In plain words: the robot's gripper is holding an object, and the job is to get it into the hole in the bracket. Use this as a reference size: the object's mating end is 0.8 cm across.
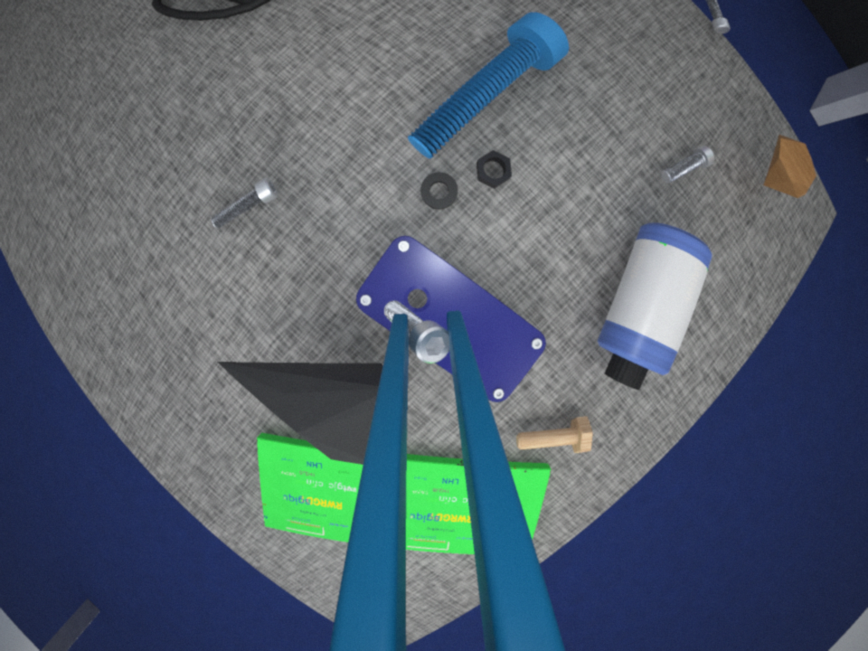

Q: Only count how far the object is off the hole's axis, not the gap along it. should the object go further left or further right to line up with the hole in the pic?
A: further right
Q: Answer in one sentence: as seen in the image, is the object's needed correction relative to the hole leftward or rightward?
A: Its needed correction is rightward.
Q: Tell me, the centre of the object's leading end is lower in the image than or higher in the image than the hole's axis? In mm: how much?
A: Lower, 2.4 mm
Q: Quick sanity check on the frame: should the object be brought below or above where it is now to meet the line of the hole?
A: Above
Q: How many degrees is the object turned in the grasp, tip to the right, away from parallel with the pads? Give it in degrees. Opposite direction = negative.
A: -24
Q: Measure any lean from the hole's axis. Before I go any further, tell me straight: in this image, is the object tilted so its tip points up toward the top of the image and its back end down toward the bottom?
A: Yes
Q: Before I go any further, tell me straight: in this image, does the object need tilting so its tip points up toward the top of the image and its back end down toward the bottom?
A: No
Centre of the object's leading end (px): (393, 309)
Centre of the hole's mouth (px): (417, 298)
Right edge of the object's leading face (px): (402, 308)
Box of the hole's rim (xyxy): [407, 289, 427, 308]
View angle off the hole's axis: 6°
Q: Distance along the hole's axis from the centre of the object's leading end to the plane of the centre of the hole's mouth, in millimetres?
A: Hard to tell when looking along the axis: probably 11 to 30 mm. A look from the side would help.
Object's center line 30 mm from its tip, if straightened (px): (383, 320)
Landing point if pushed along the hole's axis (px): (398, 304)
